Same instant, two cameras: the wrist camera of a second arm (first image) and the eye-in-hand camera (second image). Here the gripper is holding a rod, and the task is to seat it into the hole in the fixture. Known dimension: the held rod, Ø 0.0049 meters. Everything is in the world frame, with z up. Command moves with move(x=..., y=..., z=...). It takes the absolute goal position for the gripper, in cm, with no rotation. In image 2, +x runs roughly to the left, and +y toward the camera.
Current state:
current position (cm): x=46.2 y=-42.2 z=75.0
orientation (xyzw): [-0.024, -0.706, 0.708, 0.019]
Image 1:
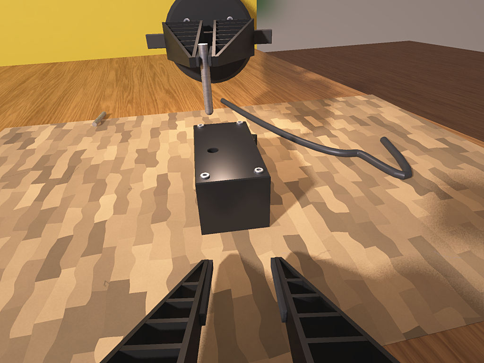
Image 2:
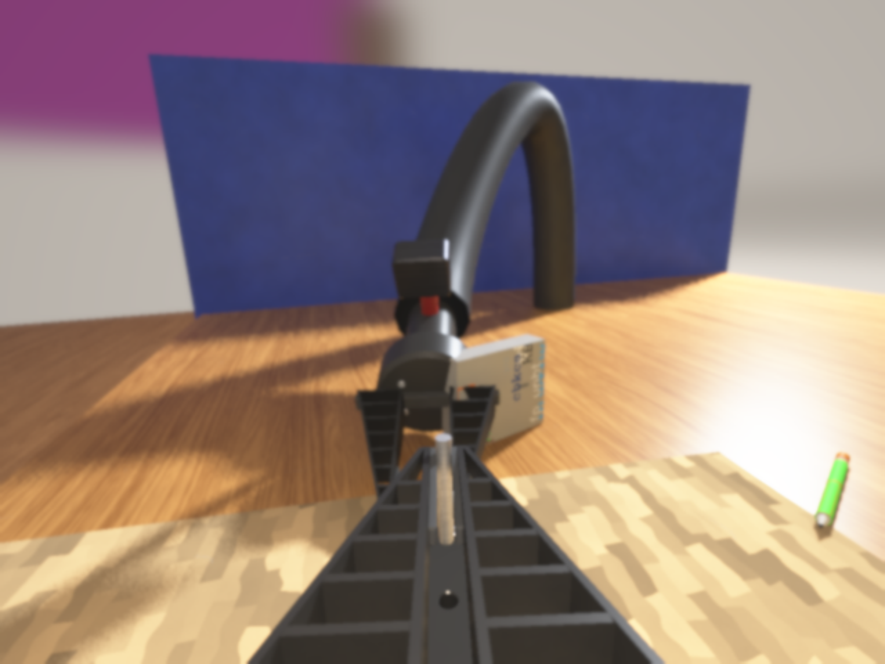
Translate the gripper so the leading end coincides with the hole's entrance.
move(x=46.2, y=-42.2, z=72.7)
